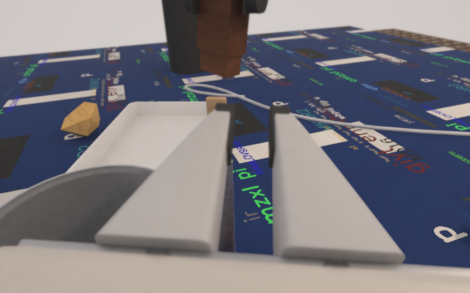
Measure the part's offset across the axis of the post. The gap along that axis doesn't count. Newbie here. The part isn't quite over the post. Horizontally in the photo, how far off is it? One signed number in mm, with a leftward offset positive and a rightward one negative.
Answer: -2.1 mm
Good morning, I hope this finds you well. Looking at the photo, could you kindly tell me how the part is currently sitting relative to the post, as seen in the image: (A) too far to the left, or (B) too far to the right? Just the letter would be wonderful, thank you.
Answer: B
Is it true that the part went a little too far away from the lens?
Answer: Yes
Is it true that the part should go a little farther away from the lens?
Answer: No
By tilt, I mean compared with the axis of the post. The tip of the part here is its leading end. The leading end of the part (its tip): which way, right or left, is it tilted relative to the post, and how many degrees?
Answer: Left, 6°
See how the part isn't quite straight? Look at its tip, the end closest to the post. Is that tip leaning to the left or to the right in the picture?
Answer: Left
